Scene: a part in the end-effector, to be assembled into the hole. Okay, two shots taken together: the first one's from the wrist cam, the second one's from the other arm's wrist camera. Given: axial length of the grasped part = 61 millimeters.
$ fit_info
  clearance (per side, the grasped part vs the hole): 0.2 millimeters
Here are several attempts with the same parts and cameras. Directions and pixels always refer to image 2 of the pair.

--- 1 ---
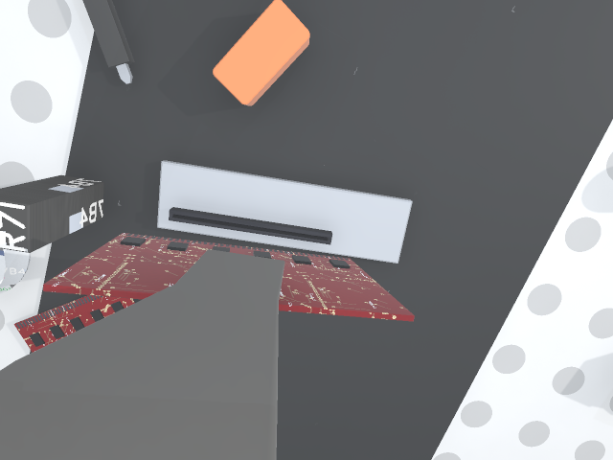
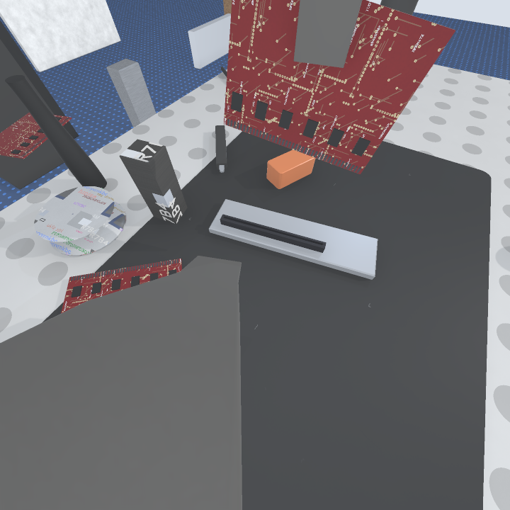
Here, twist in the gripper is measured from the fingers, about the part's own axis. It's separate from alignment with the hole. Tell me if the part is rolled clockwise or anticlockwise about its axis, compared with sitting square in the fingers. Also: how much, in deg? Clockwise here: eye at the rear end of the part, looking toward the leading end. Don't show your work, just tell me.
1° clockwise

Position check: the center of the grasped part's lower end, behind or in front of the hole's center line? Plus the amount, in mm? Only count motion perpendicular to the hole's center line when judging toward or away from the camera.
9.6 mm behind

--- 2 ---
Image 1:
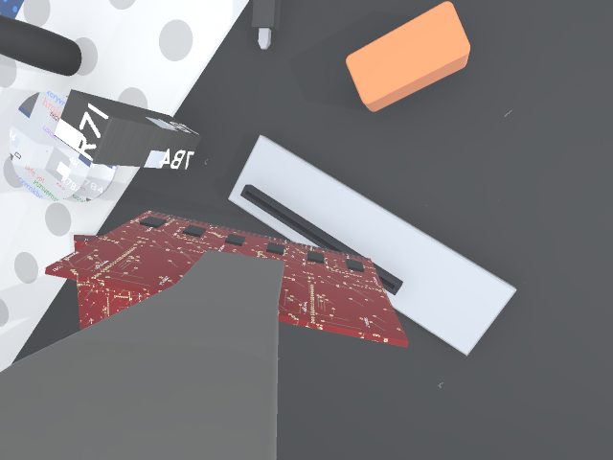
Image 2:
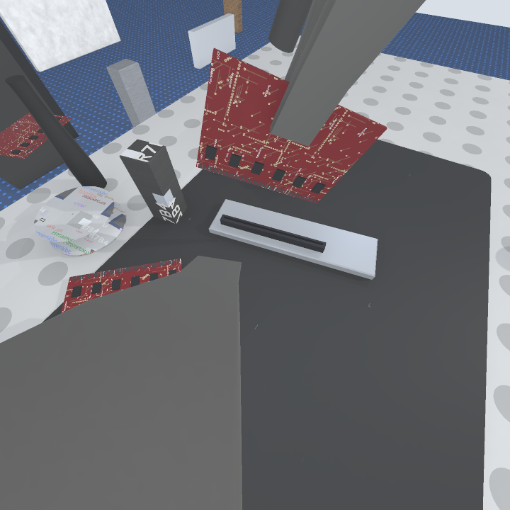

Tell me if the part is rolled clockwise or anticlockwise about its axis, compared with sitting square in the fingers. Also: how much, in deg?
4° clockwise

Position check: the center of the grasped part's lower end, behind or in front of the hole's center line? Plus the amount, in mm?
2.7 mm behind
